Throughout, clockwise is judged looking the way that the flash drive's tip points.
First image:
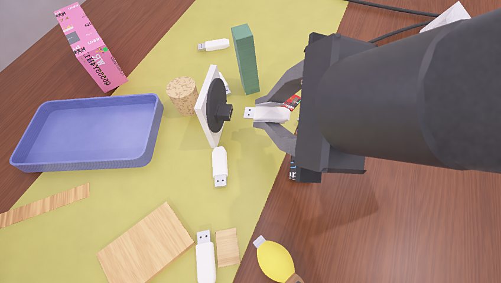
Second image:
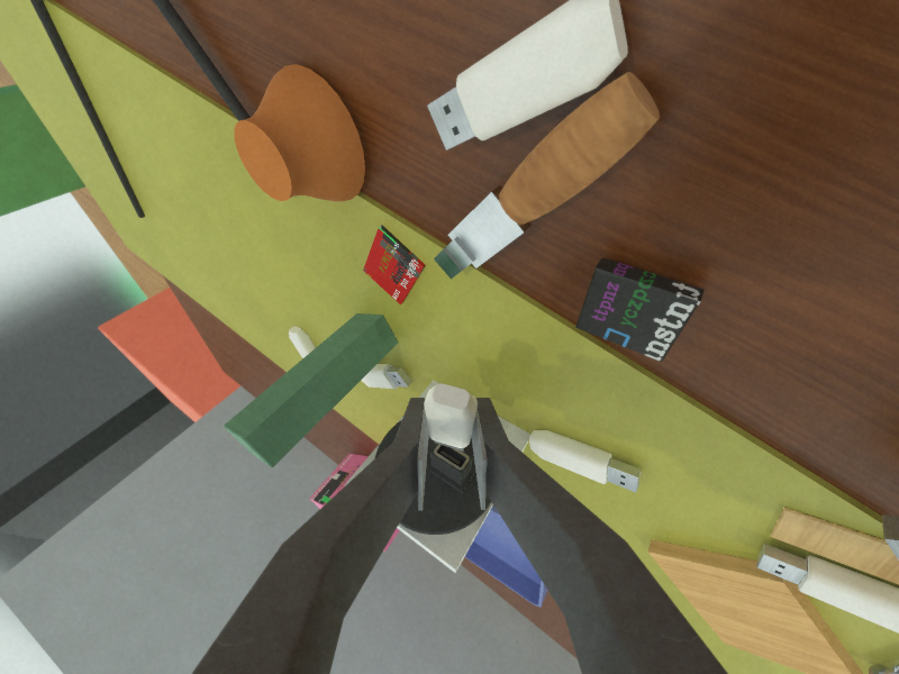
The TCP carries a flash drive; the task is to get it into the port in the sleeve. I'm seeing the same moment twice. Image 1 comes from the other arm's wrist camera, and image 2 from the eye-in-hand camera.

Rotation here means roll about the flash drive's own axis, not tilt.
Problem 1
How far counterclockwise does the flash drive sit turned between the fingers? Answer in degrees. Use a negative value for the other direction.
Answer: -17
